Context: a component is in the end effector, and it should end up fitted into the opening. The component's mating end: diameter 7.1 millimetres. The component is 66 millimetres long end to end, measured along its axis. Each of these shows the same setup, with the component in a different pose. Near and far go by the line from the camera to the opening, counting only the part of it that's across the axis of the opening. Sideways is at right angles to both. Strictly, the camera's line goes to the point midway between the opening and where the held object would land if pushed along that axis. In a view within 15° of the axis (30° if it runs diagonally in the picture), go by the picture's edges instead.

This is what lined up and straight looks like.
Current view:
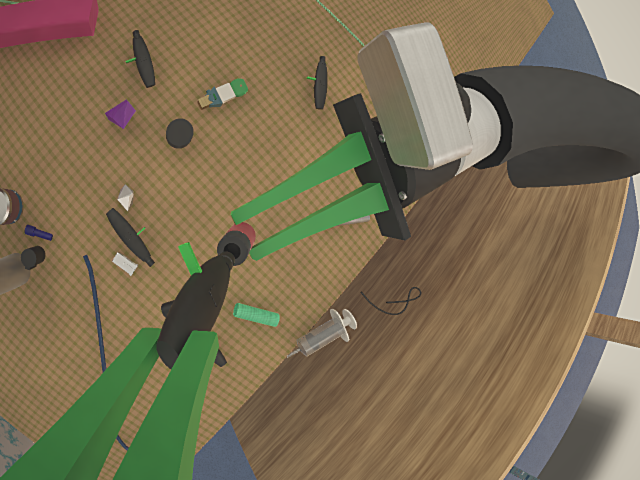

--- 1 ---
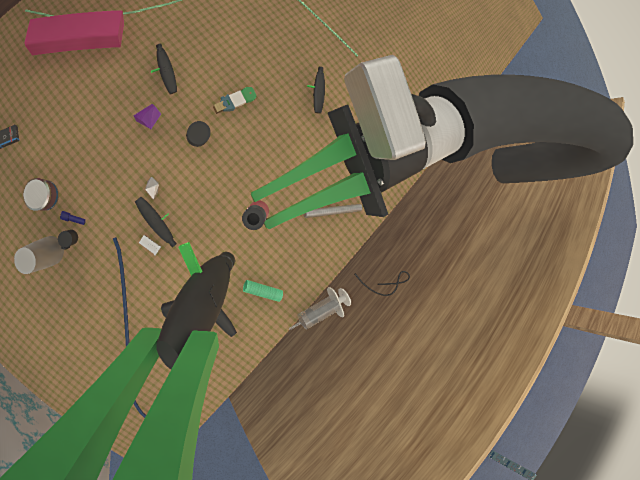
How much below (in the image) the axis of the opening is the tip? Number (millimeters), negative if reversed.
-0.1
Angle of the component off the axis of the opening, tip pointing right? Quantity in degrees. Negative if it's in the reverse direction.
0
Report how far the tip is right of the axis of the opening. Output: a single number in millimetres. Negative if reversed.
-0.1
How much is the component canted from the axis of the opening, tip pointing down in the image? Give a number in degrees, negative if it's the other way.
0
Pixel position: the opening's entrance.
(253, 219)
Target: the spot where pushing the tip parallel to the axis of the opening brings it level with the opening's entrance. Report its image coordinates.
(253, 218)

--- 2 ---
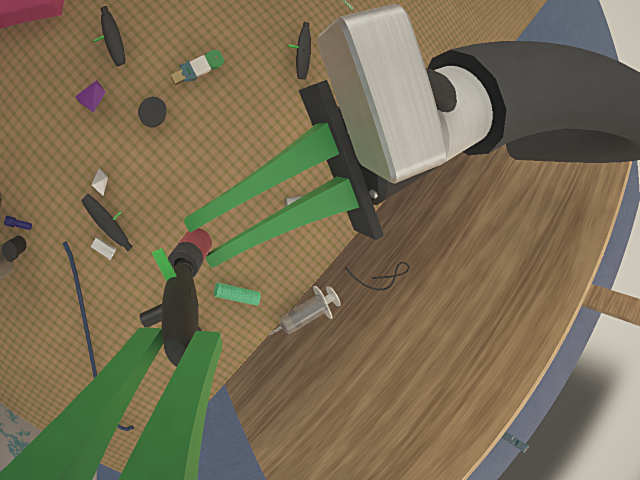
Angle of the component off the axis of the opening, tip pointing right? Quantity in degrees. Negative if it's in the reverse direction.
-8
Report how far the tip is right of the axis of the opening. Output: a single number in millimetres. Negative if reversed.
+1.4
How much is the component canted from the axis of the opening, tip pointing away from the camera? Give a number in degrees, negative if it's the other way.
+19
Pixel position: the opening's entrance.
(182, 265)
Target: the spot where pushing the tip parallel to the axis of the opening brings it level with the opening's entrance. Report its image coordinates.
(186, 266)

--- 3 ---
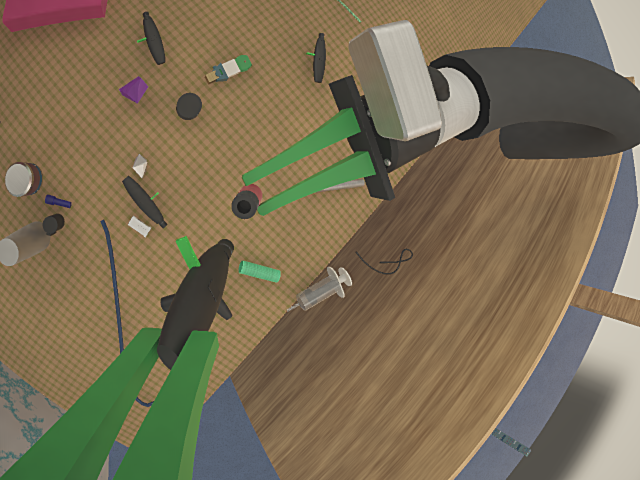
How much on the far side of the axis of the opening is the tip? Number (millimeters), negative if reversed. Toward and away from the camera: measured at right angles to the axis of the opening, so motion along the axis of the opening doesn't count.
+0.8
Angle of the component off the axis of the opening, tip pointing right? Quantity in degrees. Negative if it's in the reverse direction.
0
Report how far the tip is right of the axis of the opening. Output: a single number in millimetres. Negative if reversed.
+1.6
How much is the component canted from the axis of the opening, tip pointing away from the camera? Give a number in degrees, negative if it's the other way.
0
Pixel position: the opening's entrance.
(243, 207)
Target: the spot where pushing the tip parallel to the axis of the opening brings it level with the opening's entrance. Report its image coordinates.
(245, 209)

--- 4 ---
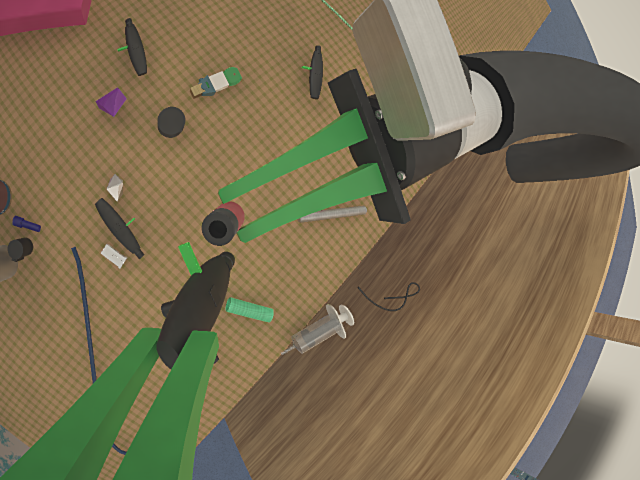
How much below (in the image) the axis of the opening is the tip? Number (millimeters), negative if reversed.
+12.3
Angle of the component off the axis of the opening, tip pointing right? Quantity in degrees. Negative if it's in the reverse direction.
+1
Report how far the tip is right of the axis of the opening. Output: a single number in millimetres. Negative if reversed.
+3.1
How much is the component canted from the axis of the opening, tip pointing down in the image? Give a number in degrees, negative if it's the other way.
0
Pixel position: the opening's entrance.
(217, 229)
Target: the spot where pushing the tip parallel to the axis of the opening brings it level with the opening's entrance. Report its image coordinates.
(227, 258)

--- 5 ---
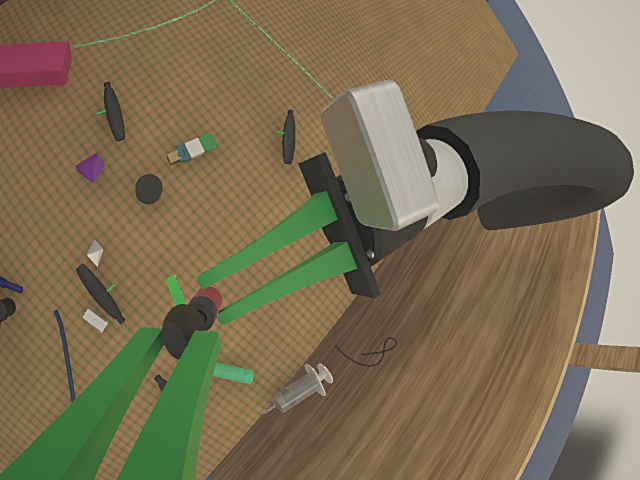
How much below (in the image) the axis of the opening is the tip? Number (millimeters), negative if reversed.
0.0
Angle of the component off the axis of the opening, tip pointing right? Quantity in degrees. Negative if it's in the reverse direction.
-10
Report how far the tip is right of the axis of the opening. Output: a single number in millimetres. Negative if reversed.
0.0
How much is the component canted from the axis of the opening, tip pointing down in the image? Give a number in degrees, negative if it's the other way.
+17
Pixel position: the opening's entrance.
(198, 317)
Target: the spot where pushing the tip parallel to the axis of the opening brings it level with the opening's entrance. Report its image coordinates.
(198, 317)

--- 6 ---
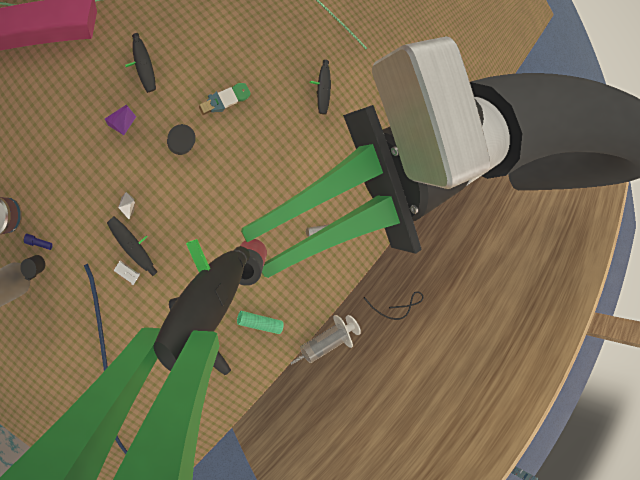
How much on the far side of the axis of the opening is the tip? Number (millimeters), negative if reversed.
-8.4
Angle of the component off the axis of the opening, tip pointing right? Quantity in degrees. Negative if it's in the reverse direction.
+5
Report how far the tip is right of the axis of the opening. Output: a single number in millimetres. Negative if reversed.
-4.1
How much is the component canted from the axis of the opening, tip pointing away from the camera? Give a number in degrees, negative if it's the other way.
-5
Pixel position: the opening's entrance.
(245, 271)
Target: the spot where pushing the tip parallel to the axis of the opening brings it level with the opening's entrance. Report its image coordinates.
(243, 250)

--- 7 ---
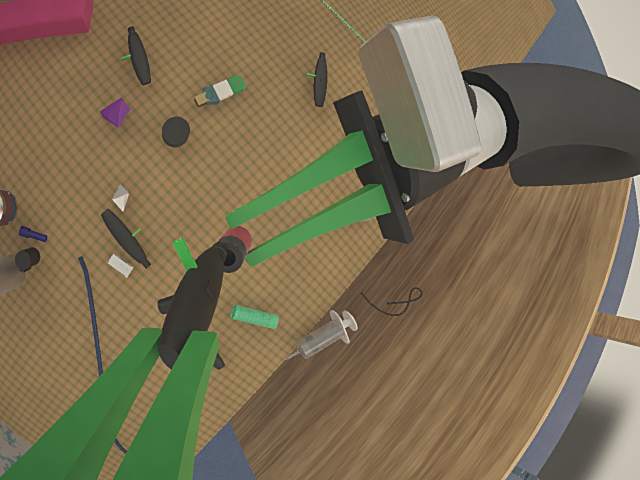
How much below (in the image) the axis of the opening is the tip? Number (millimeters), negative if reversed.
-4.3
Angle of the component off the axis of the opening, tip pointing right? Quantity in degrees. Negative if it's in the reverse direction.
-3
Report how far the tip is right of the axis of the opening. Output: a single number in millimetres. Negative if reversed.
-1.9
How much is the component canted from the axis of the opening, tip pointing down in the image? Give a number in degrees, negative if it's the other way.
-4
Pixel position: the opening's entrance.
(226, 257)
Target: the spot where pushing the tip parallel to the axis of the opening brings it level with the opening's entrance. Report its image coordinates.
(221, 248)
